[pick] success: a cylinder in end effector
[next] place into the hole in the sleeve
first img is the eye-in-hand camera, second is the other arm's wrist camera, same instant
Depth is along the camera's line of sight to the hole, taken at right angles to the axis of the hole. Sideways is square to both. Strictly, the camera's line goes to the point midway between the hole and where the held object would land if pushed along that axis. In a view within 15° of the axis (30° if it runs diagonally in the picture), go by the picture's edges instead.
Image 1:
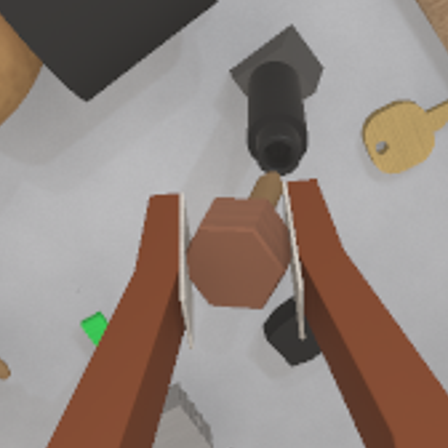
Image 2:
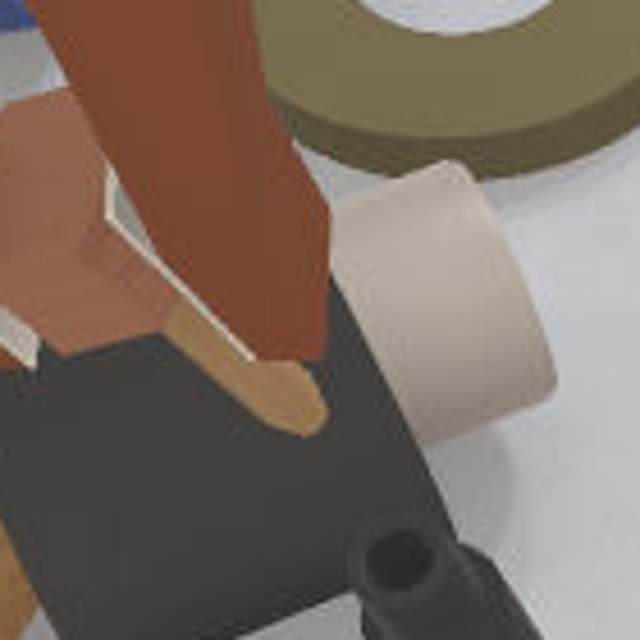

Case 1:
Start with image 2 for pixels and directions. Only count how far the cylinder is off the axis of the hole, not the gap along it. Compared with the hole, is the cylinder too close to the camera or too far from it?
Too far
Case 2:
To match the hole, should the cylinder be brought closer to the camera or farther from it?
Closer
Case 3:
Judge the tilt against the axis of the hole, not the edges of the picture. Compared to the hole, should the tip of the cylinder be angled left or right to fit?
Left.
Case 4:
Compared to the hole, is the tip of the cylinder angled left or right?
Right.
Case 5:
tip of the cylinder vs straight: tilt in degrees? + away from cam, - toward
-8°
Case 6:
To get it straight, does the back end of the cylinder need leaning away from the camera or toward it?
Toward the camera
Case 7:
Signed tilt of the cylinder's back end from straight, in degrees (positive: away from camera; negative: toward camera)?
+8°
